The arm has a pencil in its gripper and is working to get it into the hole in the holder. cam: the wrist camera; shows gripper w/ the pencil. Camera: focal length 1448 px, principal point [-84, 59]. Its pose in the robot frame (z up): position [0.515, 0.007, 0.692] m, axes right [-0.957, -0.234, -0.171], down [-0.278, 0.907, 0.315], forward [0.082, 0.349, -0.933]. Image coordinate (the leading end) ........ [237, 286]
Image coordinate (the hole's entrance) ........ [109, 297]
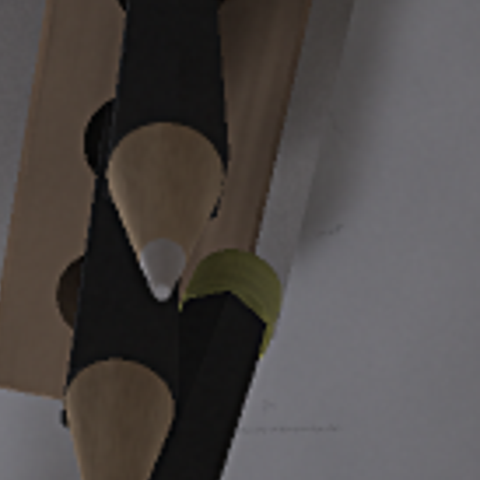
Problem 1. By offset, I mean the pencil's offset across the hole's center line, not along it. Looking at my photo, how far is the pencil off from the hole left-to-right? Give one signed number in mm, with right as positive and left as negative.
+15.5 mm
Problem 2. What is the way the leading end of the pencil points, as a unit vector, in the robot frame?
[-0.19, -0.06, -0.98]
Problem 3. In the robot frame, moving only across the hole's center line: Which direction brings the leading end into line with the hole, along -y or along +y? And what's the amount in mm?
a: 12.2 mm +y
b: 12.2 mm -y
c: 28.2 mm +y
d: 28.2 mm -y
a
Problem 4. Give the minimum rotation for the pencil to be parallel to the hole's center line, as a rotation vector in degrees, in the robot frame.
[3, -11, 0]
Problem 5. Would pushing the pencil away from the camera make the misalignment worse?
No
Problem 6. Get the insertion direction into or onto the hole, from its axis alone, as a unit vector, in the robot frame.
[0.00, 0.00, -1.00]
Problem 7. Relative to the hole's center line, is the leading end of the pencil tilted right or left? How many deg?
right, 12°
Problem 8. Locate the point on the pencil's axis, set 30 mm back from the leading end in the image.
[186, 420]
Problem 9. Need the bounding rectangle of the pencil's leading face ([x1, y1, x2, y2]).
[201, 253, 275, 319]
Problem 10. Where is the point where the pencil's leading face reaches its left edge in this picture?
[201, 281]
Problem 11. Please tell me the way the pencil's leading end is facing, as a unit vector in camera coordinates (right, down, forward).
[0.36, -0.31, 0.88]
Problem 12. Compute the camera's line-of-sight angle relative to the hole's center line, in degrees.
28°
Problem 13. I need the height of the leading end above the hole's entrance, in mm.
11.5 mm
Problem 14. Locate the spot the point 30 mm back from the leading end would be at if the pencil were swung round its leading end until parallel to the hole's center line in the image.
[248, 427]
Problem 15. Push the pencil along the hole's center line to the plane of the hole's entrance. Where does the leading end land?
[234, 244]
